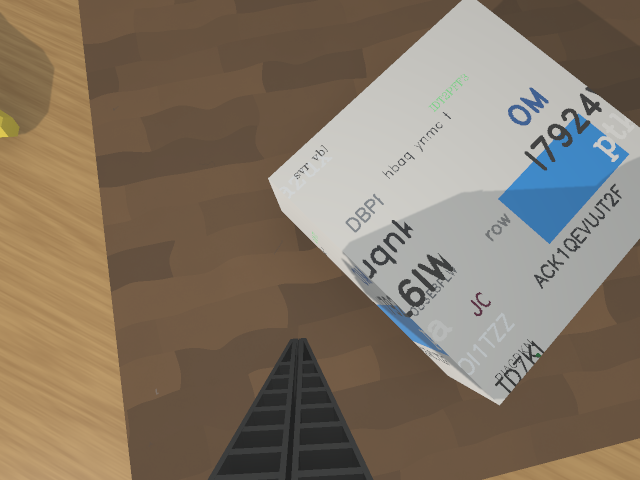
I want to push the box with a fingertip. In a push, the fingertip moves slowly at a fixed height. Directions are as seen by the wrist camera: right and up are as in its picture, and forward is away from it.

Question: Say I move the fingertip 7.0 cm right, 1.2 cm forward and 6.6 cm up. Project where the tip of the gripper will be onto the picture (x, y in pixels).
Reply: [448, 206]

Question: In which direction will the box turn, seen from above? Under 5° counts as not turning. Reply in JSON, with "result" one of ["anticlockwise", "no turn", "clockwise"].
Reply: {"result": "no turn"}

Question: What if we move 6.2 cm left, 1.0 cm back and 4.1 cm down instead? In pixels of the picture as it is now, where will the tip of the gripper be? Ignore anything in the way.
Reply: [145, 461]

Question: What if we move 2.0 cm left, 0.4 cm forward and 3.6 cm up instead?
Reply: [255, 270]

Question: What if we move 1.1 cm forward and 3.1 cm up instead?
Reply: [301, 279]
